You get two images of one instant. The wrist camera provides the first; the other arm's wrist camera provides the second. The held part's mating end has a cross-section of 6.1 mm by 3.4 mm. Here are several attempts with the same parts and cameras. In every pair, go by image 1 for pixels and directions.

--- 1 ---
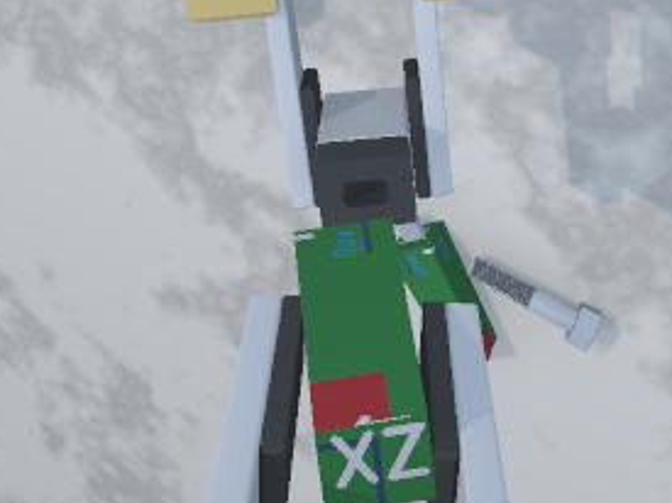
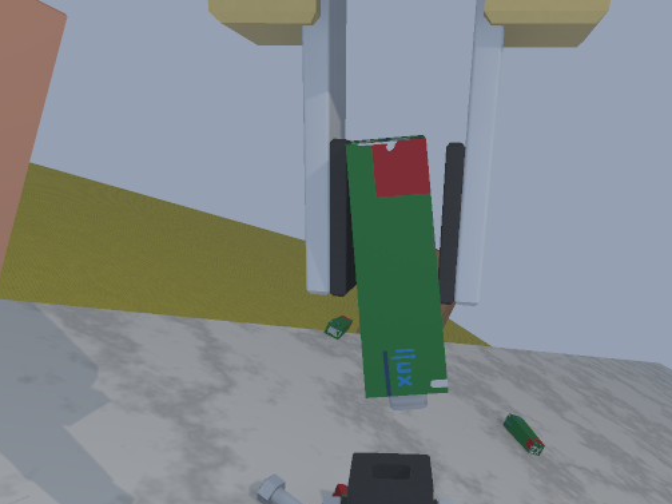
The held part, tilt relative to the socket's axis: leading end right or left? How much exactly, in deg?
5.7° left
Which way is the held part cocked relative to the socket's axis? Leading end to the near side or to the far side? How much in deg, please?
7.7° to the far side
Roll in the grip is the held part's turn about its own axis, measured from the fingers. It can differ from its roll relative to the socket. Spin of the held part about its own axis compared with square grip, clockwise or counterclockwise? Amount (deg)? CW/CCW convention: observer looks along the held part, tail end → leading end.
8.5° counterclockwise
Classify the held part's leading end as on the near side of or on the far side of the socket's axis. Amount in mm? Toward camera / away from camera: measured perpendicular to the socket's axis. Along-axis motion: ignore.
0.3 mm to the near side
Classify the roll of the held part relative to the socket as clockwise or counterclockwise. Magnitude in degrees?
0.4° clockwise
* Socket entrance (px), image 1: (365, 193)
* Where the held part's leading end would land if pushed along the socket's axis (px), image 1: (348, 190)
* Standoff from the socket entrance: 13.4 mm

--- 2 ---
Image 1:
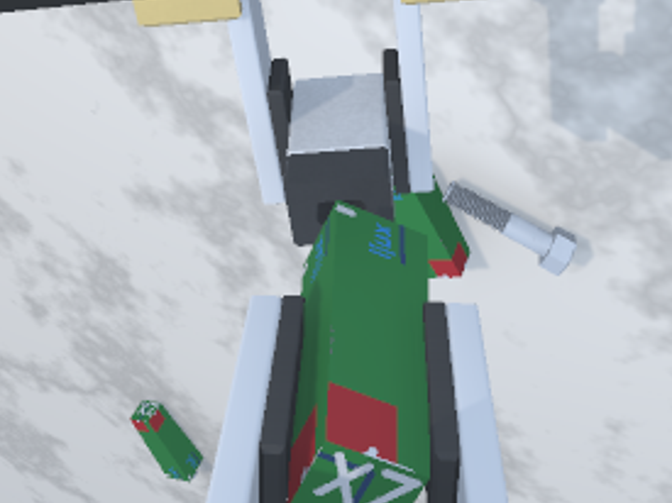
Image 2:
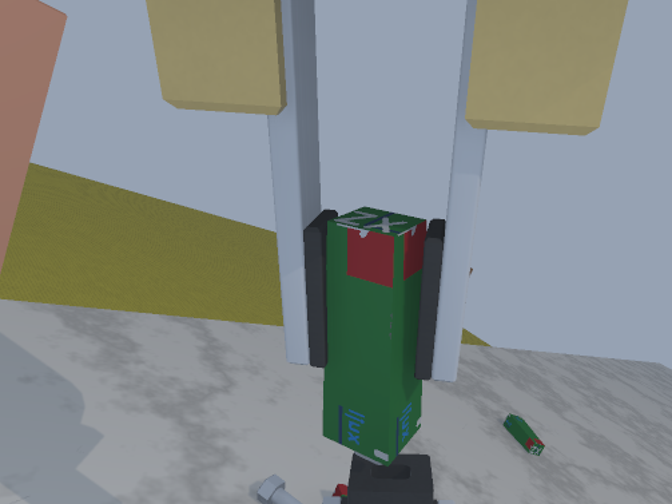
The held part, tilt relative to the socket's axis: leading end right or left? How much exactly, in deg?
1.6° right
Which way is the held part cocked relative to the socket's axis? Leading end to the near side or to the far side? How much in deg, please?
11.9° to the far side
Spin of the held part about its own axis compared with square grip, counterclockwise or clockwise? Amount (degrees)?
22.2° clockwise
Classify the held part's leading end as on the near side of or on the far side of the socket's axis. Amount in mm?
0.7 mm to the near side
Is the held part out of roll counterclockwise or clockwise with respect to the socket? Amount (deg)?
29.8° clockwise
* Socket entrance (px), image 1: (340, 212)
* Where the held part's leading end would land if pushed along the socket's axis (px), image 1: (365, 208)
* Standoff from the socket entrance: 3.6 mm

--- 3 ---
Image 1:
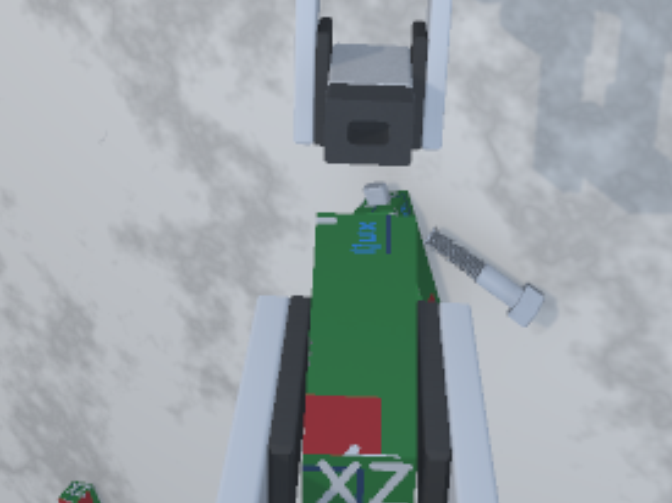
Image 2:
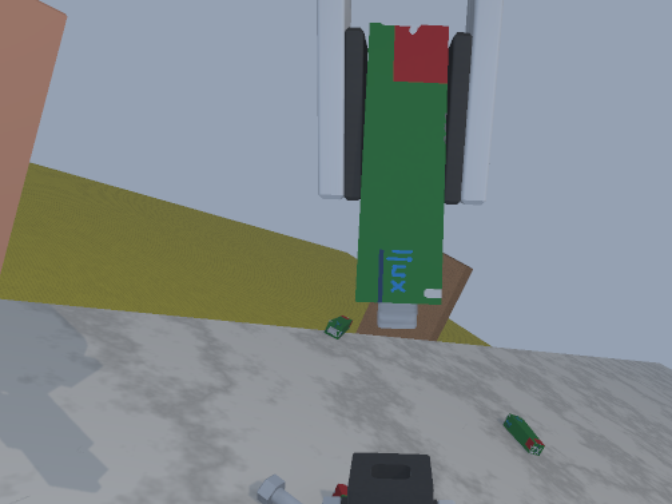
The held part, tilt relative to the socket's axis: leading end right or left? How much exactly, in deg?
0.0°
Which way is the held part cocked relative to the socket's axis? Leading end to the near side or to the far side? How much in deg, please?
0.0°
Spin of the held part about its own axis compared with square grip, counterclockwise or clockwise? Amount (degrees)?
0.0°
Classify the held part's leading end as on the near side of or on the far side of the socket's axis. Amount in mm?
0.0 mm
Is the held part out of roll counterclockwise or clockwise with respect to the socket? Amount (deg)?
0.0°
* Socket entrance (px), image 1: (368, 133)
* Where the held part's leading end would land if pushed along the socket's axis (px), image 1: (368, 133)
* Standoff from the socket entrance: 26.6 mm
